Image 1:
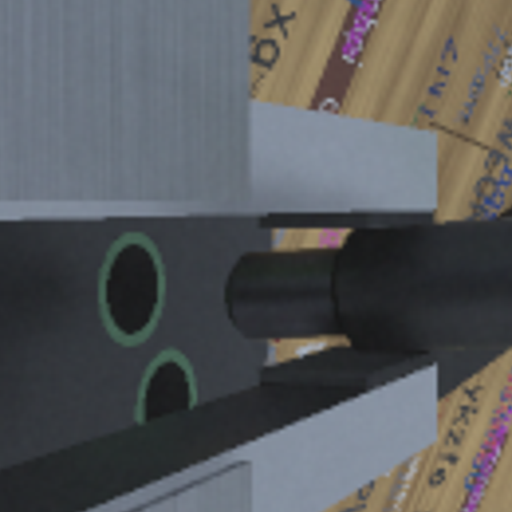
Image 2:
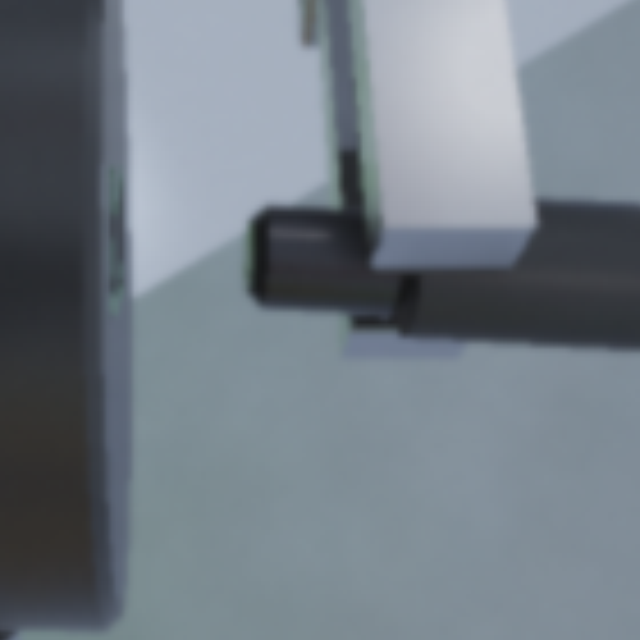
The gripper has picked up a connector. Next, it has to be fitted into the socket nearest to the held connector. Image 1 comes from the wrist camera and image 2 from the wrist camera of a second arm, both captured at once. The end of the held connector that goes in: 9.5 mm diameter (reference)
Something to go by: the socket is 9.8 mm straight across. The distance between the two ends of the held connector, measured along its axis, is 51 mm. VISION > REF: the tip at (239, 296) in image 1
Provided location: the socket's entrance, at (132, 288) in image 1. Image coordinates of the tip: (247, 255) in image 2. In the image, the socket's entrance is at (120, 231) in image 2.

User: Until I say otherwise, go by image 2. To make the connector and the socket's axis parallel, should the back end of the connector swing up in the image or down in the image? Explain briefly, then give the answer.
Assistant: Tip at (247, 255)
30 mm back along its center line: (588, 274)
If it were straight, that would be at (593, 252)
The difference has a component of 21.8 px down in the image
At about 11.4 px/mm, that's 21.8 / 11.4 = 1.9 mm
Its back end leans asin(1.9 / 30) = 4° that way, so its tip points up in the image
=> up
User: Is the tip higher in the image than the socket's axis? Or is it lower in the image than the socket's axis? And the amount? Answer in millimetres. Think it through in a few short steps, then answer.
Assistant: Tip at (247, 255), socket at (120, 231)
Gap along the axis ≈ 11.4 mm
Pushed straight in, it lands at (120, 256)
Its miss has a component of 24.9 px down in the image
Scale that way ≈ 10.96 px/mm
Offset = 24.9 / 10.96 = 2.3 mm
=> lower, 2.3 mm
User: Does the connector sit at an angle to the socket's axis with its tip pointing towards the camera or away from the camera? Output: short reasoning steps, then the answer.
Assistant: If it were straight, the connector would be seen about 93° from end-on
It's seen about 96° from end-on
Its back end leans 96 - 93 = 3° away from the camera, so its tip points towards the camera
=> towards
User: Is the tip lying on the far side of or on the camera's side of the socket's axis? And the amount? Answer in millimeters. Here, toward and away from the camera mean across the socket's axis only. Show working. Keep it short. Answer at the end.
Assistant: Image 2: tip at (247, 255), socket at (120, 231)
Image 1: tip at (239, 296), socket at (132, 288)
Let g be the gap along the axis, d the offset away from image 2's camera, and s the offset downward in image 2
s ≈ 2.3 mm
In image 2 it looks 11.3 mm out along the axis: 1.0 g + 0.04 d = 11.3
In image 1 it looks 0.6 mm across the axis (down is positive): -0.88 d - 0.47 s = 0.6
Solving: g = 11.4 mm, d = -1.9 mm
=> camera's side, 1.9 mm
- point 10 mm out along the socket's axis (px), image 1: (214, 291)
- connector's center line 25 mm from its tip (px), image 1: (461, 284)
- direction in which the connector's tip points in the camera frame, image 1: [-0.96, 0.07, 0.26]
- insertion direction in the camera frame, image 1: [-0.95, 0.00, 0.30]
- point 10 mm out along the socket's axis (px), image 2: (230, 230)
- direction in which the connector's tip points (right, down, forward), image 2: [-1.00, -0.05, 0.05]
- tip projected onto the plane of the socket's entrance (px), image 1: (147, 294)
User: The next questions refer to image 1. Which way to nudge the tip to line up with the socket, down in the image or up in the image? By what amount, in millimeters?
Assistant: up, 0.6 mm
